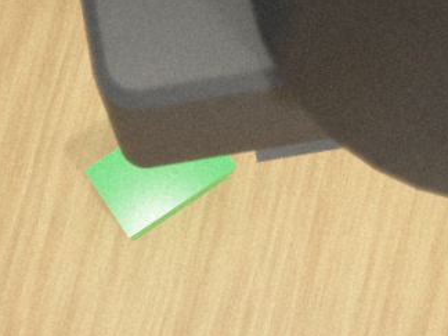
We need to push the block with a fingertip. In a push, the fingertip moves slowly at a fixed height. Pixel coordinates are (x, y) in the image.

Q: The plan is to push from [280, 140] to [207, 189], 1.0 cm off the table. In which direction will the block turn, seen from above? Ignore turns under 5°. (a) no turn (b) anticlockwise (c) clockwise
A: c
